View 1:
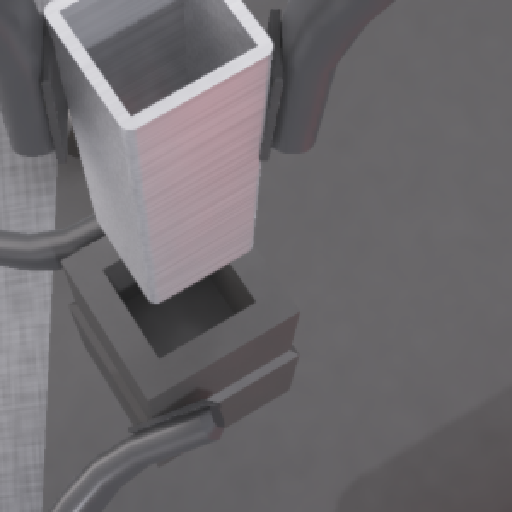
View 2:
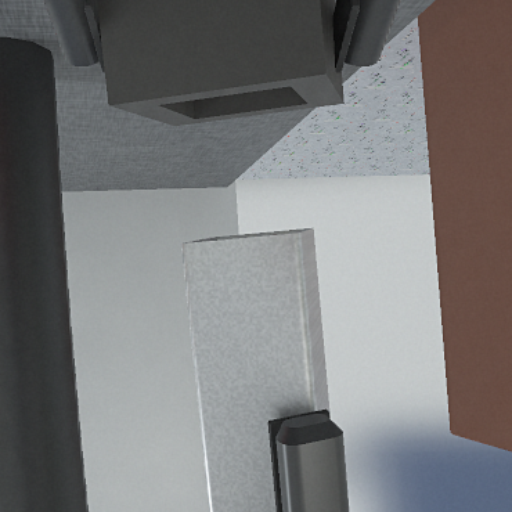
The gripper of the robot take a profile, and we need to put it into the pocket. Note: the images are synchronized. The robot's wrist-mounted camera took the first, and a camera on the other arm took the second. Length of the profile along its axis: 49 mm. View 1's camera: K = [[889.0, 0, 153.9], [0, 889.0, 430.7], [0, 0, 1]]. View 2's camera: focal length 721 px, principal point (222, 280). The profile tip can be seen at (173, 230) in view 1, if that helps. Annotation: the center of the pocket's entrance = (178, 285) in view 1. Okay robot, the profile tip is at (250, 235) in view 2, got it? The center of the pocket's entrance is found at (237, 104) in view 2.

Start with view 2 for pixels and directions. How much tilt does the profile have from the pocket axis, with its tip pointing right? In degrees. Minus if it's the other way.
0
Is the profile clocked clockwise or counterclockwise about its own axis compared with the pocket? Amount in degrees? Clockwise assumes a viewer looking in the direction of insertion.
0°
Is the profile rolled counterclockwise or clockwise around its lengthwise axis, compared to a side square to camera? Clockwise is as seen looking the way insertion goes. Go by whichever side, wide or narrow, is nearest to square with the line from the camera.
Counterclockwise
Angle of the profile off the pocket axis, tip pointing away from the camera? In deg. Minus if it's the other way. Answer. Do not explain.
0
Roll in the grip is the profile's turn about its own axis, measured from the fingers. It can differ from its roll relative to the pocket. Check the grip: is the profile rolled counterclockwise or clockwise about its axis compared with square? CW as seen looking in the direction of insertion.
Counterclockwise
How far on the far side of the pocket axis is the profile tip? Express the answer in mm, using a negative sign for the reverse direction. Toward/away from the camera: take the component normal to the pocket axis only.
-0.1
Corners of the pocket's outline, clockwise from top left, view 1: (102, 269), (197, 215), (256, 302), (159, 359)
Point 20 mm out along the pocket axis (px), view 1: (174, 237)
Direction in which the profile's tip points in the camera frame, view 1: [0.06, 0.26, 0.96]
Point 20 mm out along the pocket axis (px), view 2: (249, 221)
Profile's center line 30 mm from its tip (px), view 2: (266, 403)
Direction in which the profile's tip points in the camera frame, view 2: [-0.10, -0.99, -0.09]
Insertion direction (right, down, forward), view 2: [-0.10, -0.99, -0.09]
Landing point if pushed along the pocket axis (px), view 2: (237, 104)
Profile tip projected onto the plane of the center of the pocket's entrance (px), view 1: (178, 285)
